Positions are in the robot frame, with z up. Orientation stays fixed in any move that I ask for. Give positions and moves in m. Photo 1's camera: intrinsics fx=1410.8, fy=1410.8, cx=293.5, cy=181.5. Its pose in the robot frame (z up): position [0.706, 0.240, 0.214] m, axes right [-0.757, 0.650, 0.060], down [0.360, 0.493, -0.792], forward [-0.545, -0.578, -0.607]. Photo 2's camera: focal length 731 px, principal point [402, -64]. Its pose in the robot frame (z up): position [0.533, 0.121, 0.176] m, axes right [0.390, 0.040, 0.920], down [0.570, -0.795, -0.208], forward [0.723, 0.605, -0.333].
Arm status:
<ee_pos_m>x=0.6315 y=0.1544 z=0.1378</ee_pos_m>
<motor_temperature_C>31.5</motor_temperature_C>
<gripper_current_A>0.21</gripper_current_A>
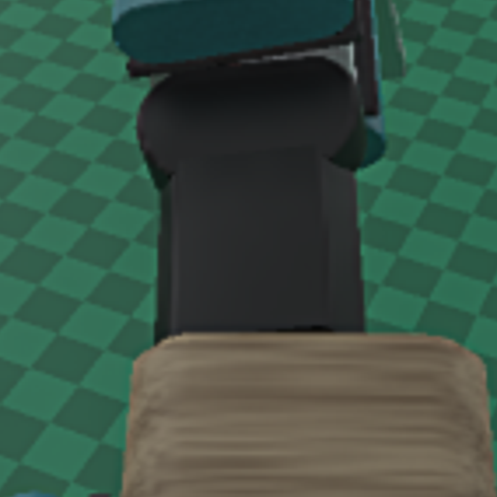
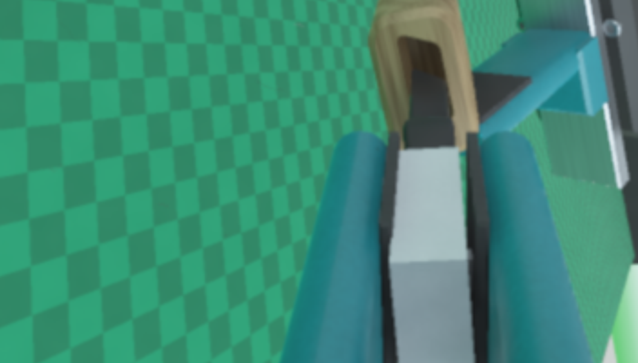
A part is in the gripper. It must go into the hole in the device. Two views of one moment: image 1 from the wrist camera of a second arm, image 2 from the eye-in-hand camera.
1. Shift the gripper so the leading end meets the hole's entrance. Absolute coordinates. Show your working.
Now at x=0.6315 y=0.1544 z=0.1378
Move by x=-0.0023 y=0.0050 z=-0.0002
x: 0.6315 - 0.0023 = 0.6292
y: 0.1544 + 0.0050 = 0.1594
z: 0.1378 - 0.0002 = 0.1376
Answer: x=0.6292 y=0.1594 z=0.1376
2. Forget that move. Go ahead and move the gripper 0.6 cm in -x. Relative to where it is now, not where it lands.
x=-0.0060 y=0.0000 z=0.0000
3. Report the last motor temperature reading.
31.5 C
